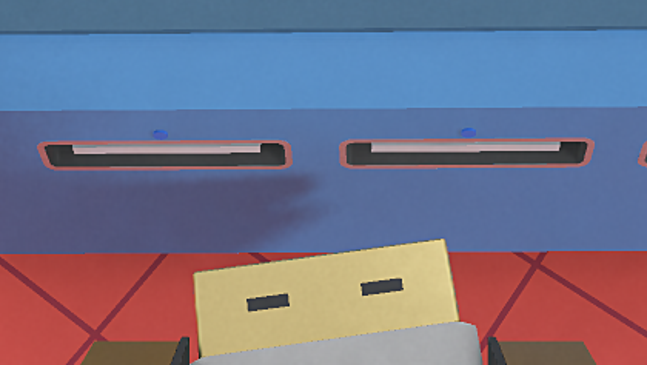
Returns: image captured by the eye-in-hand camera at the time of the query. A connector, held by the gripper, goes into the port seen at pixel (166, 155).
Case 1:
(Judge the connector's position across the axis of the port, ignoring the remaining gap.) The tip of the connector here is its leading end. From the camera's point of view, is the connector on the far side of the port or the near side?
The near side
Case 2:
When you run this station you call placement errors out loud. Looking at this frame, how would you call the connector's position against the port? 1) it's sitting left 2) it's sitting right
2
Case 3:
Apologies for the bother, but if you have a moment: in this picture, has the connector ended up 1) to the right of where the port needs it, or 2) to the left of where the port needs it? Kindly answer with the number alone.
1
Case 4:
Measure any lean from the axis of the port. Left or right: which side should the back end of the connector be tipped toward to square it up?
Left
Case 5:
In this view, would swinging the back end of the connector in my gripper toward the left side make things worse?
No
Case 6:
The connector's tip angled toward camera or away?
toward
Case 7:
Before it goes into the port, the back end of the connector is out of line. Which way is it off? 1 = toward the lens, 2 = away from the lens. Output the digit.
2
